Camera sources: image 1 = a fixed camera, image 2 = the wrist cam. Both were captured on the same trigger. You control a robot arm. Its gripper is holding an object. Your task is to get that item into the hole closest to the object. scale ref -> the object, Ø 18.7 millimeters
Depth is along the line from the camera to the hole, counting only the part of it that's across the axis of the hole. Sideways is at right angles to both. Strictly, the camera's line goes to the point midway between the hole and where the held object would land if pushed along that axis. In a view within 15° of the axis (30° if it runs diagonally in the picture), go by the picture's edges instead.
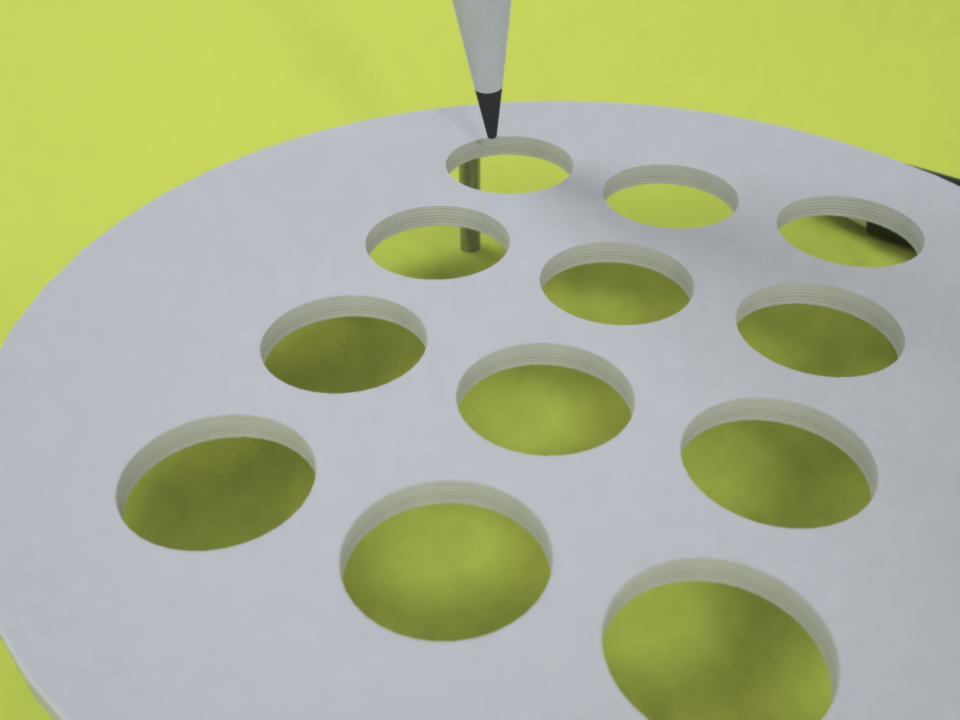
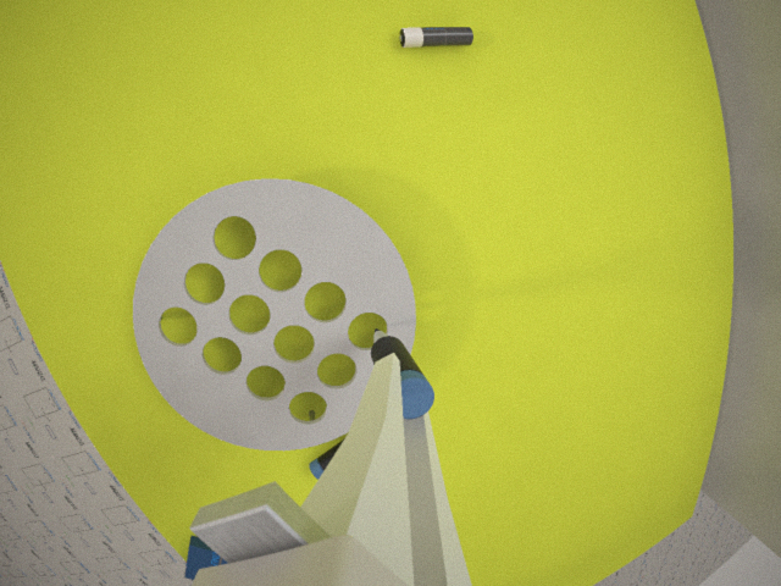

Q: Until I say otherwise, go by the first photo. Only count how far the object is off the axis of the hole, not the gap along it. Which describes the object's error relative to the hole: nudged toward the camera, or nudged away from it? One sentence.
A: It's nudged away from the camera.
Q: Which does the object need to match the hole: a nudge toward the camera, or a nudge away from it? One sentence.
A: It needs a nudge toward the camera.
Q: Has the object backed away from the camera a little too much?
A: Yes
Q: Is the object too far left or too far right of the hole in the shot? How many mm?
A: Left, 4 mm
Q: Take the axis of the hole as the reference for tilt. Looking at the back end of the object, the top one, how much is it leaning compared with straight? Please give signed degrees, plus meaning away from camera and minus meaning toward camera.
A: -4°
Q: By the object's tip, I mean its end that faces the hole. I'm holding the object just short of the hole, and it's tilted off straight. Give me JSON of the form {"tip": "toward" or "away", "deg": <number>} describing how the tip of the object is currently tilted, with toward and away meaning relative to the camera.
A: {"tip": "away", "deg": 4}
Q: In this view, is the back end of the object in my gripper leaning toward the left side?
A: Yes
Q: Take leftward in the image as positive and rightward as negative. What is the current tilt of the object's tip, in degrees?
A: -4°
